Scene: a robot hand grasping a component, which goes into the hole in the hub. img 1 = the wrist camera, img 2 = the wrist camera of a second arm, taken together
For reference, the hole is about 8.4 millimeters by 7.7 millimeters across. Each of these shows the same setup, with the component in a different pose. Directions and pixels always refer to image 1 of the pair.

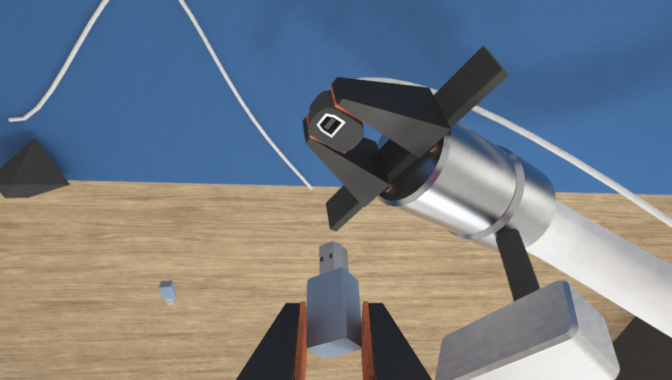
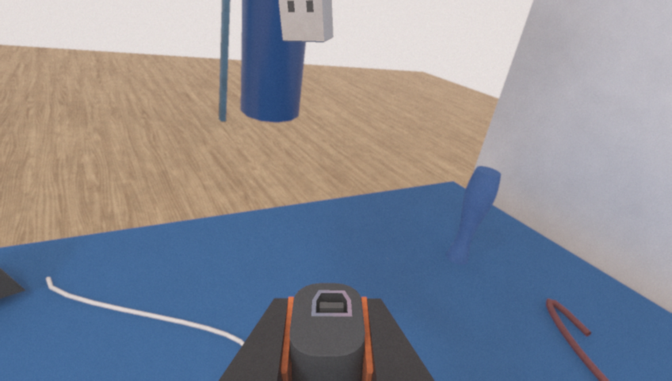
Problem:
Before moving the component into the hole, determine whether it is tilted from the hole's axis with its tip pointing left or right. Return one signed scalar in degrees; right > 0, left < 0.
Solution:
-1
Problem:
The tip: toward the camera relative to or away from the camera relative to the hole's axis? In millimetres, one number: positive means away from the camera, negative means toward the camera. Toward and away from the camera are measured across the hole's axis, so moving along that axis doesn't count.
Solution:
6
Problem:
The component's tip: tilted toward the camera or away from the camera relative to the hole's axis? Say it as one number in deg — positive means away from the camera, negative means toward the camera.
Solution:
-5
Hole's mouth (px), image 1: (329, 124)
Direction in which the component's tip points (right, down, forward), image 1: [-0.03, -0.74, 0.67]

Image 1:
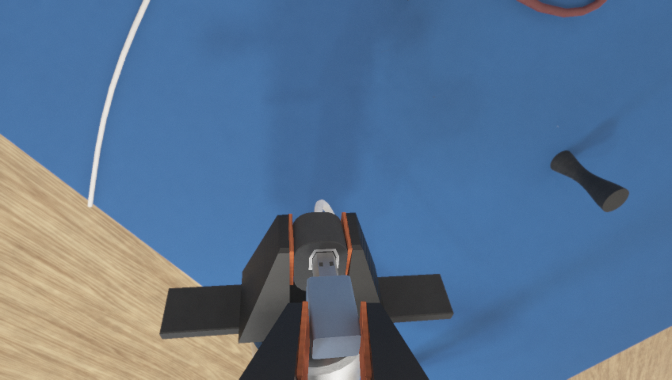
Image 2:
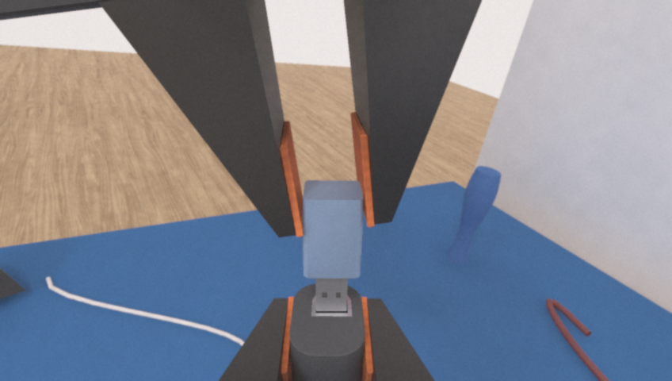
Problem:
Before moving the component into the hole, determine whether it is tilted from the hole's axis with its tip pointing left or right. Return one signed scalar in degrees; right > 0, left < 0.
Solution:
0
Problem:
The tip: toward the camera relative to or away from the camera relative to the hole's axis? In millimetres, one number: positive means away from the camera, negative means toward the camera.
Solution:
0
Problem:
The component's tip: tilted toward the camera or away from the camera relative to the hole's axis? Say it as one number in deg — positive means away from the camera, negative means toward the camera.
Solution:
0
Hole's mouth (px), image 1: (324, 259)
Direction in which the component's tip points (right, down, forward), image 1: [-0.13, -0.58, 0.80]

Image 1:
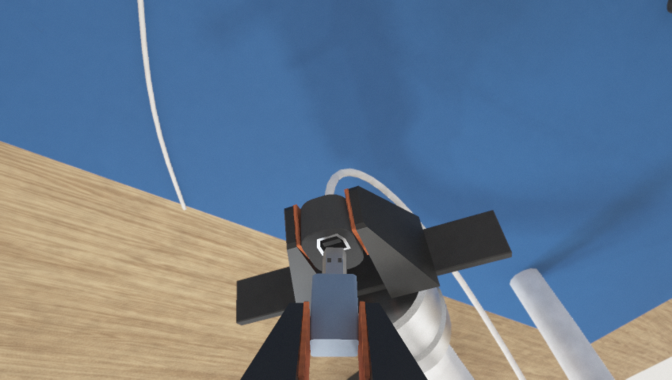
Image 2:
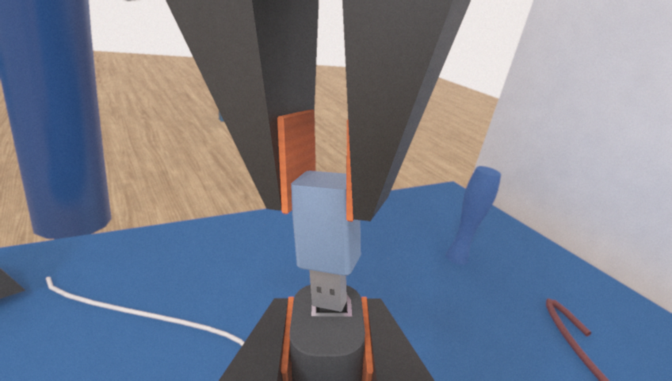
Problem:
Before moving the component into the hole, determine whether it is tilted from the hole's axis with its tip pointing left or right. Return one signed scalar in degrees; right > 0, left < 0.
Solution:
4
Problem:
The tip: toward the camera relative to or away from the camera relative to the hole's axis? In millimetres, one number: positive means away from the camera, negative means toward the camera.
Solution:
2
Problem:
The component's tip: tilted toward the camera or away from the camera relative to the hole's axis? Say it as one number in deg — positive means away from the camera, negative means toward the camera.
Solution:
4
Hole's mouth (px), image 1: (332, 244)
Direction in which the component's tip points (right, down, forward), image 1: [0.00, -0.66, 0.75]

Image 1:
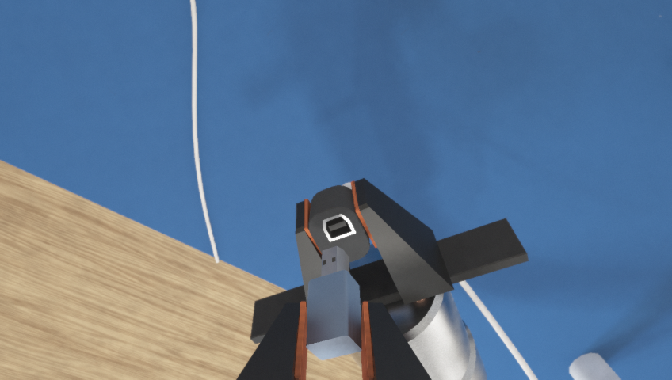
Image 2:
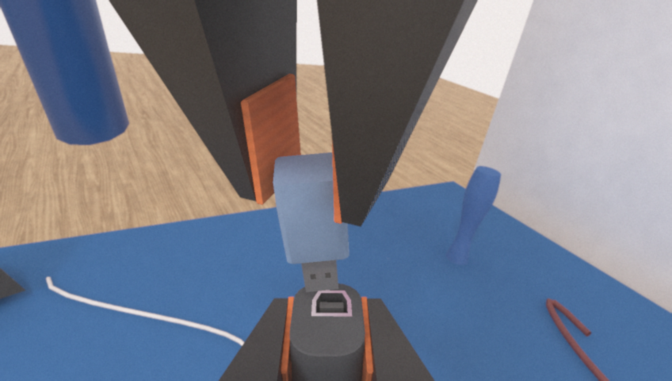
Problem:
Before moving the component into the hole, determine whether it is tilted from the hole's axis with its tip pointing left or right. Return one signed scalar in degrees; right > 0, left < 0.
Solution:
0
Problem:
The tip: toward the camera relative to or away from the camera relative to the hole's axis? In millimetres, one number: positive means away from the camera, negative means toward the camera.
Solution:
4
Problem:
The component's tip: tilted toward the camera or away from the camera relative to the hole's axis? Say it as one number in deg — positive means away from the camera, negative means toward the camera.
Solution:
-12
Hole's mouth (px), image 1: (337, 227)
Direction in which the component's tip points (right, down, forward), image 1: [0.00, -0.66, 0.75]

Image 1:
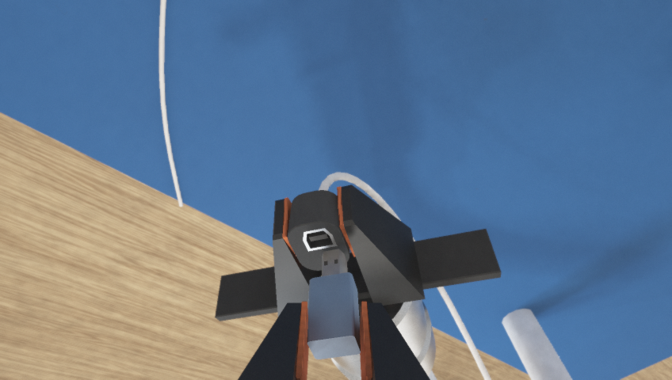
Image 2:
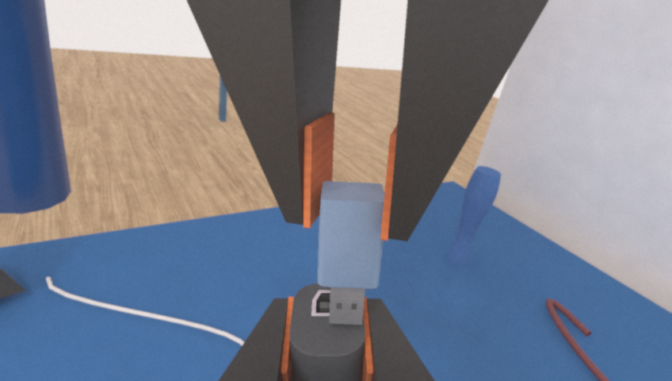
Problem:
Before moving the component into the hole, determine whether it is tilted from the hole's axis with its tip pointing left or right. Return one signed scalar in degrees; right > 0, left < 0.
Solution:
0
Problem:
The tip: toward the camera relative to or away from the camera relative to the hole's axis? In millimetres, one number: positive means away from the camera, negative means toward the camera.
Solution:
6
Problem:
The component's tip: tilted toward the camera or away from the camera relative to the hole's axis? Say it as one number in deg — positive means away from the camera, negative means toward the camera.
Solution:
3
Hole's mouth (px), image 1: (318, 239)
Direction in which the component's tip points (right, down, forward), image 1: [-0.01, -0.62, 0.78]
